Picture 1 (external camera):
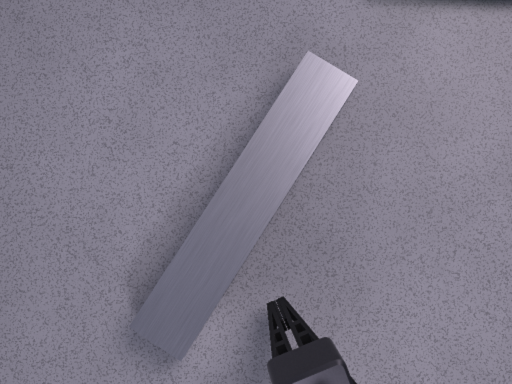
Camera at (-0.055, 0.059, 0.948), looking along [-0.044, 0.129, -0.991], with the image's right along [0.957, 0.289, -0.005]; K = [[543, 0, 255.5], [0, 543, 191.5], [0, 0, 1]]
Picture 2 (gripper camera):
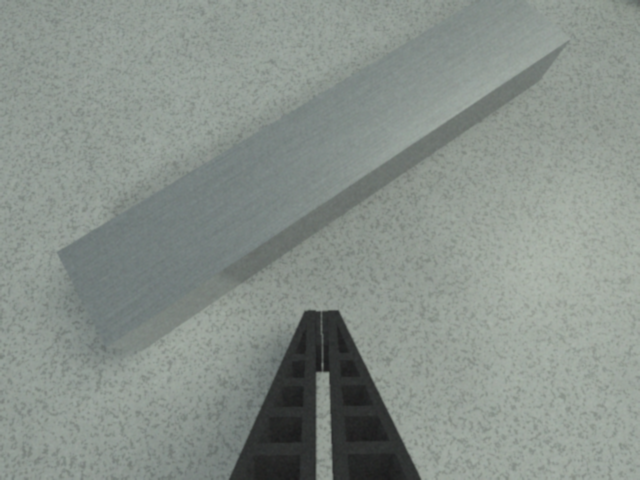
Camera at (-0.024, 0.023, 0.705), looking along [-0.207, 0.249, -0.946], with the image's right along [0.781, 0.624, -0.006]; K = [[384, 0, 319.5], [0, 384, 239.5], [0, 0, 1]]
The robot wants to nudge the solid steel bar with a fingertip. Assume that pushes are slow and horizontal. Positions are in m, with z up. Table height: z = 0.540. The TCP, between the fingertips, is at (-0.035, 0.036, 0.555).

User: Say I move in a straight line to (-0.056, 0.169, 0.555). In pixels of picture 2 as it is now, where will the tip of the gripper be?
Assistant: (458, 78)

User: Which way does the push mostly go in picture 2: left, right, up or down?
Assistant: up

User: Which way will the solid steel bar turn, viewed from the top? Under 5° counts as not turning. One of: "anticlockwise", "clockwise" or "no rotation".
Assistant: anticlockwise
